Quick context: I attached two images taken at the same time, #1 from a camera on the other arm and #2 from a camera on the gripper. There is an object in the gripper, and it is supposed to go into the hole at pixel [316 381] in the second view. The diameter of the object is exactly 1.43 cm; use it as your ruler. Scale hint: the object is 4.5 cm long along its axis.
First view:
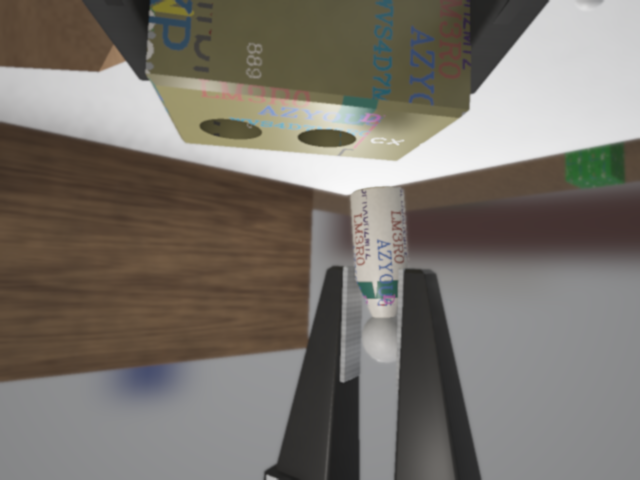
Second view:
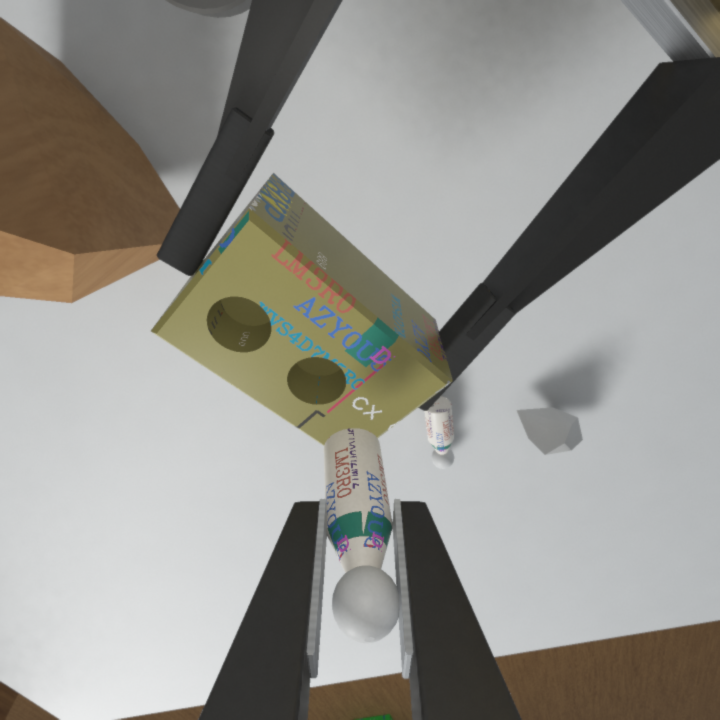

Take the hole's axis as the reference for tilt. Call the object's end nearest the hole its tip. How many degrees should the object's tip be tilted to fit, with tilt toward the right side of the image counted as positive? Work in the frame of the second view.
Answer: 5°
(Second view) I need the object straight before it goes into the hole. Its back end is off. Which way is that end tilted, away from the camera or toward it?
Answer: Away from the camera.
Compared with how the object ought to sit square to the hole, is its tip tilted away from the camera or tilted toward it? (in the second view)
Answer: Toward it
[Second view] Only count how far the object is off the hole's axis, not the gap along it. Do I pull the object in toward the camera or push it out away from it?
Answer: Pull it in toward the camera, 10.6 mm.
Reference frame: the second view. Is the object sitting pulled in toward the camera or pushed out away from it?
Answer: Pushed out away from the camera, 10.6 mm.
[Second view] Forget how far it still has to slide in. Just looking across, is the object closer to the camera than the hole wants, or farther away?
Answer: farther away
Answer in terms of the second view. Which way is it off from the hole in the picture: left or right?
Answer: Right
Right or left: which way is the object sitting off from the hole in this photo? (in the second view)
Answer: right
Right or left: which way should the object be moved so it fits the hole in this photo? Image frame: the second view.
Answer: left
